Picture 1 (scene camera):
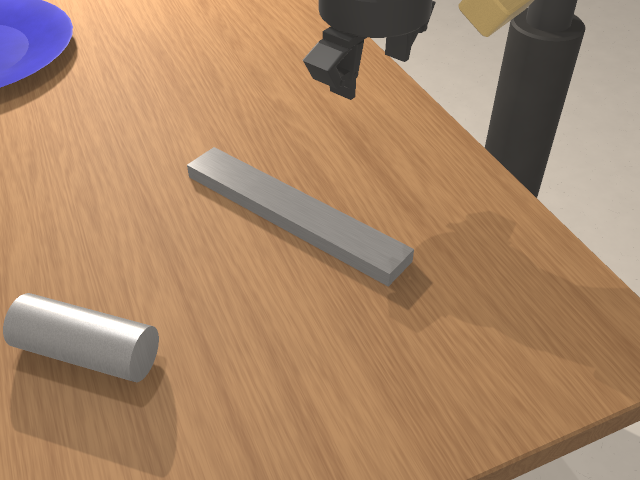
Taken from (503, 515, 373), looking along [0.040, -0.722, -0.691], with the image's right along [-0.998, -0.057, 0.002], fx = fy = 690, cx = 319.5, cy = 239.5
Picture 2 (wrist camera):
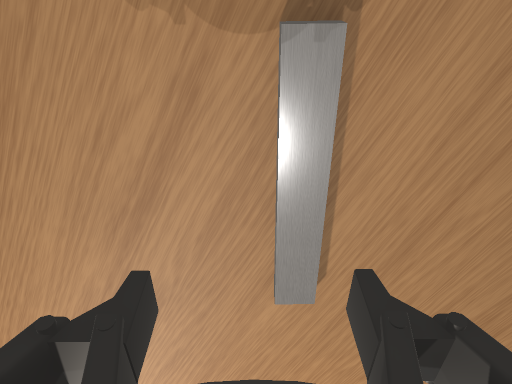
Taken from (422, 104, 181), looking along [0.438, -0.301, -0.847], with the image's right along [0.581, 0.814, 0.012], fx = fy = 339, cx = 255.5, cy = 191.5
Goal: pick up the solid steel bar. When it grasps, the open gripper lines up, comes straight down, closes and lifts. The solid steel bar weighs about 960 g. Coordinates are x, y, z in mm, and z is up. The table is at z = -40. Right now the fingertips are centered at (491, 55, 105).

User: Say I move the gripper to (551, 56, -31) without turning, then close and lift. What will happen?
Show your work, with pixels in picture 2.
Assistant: Open fingertips: (258, 192) and (343, 192)
Their height above the table: 9 mm
Way in: clear.
The fingers overlap it by 6 mm from their tips.
Width at the pads: 36 mm
Once gripped, the pads press on it head-on.
Weight: about 960 g
Center of mass: (300, 193), 2 mm horizontally from the middle of where it's gripped
The pads can hold that.
Answer: It's held firmly, and lifts cleanly.

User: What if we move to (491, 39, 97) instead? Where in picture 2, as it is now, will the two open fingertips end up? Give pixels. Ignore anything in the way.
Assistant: (128, 291) and (305, 289)

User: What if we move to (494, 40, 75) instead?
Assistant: (152, 252) and (304, 252)

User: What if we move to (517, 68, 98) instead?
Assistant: (236, 300) and (409, 299)

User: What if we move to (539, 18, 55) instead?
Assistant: (190, 297) and (306, 296)
